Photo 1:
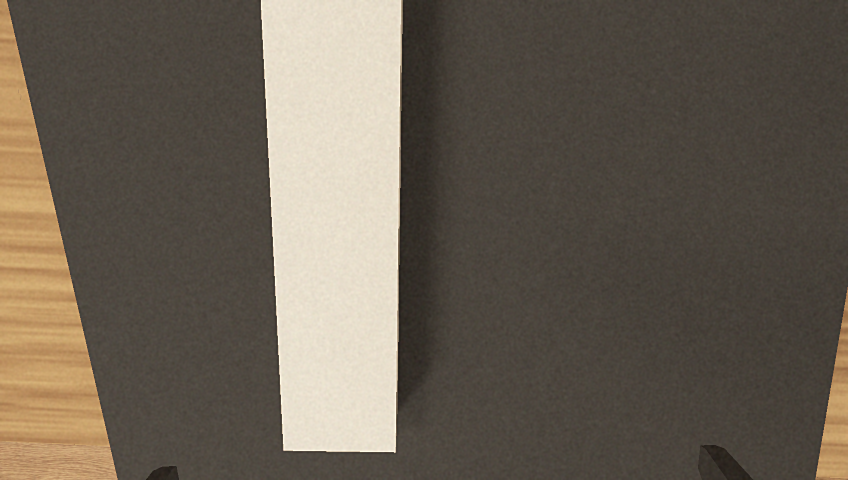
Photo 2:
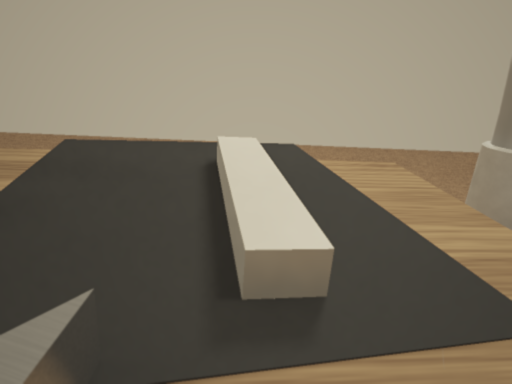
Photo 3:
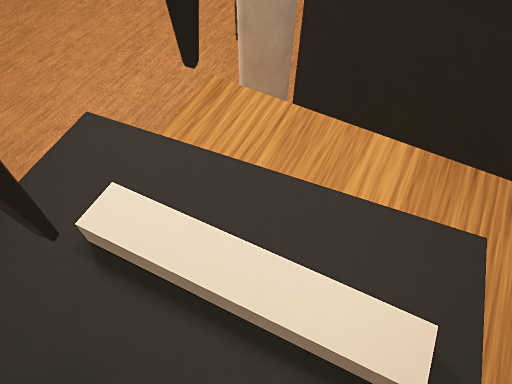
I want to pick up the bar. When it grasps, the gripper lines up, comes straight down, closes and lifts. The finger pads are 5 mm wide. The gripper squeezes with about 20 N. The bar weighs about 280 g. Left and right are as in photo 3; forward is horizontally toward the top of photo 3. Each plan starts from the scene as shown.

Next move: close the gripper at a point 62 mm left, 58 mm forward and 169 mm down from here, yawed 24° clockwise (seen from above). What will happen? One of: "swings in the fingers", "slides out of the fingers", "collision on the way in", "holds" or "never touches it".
swings in the fingers

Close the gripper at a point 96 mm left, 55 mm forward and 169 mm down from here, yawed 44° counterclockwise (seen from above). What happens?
A finger catches its edge, and pushes it aside.

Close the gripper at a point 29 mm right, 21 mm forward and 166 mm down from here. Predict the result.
It's held firmly, and lifts cleanly.

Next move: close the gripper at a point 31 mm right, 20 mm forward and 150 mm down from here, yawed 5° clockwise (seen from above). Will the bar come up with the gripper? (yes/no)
no

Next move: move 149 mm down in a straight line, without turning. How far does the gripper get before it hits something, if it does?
All the way

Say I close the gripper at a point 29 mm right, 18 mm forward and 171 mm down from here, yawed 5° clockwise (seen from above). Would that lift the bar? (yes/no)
yes

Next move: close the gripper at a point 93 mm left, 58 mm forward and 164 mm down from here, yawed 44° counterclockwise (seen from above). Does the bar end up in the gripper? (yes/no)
no

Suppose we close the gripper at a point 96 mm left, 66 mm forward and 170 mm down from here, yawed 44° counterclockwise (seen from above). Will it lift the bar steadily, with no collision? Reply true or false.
false

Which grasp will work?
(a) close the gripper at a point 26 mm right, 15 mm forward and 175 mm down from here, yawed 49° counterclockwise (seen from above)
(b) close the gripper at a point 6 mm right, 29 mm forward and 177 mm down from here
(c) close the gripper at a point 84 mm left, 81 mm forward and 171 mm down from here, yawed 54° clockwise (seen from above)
(b)

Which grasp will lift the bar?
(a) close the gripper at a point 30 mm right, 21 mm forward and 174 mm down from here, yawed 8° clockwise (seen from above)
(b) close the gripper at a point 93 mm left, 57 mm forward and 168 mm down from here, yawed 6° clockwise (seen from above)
(a)

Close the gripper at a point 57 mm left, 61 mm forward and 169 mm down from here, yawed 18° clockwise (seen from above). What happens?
It swings in the fingers, since they grip too far from its center of mass.
